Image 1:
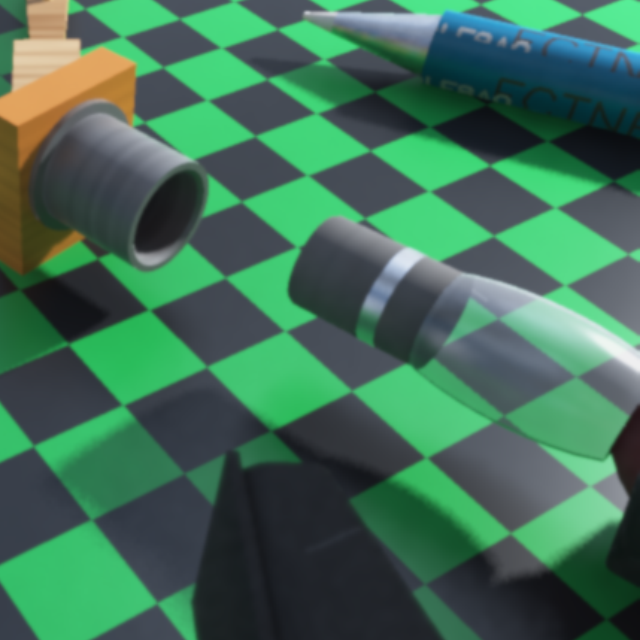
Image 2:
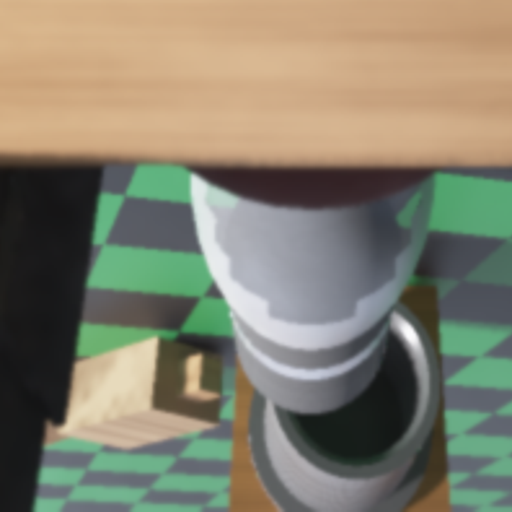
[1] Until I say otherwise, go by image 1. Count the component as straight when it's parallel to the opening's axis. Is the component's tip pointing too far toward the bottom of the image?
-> Yes
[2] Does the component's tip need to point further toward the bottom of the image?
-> No
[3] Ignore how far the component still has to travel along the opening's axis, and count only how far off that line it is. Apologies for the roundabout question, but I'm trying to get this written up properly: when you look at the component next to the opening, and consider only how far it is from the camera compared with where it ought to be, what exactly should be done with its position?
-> Move it closer to the camera
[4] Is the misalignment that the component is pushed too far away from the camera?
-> Yes
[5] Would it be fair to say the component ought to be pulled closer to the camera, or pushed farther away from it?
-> pulled
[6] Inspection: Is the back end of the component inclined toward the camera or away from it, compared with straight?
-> The back end is inclined 2.5° away from the camera.
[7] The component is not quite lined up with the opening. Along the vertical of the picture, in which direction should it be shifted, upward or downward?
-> Downward
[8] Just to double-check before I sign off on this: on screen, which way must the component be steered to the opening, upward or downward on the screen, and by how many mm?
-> Downward, 5.6 mm
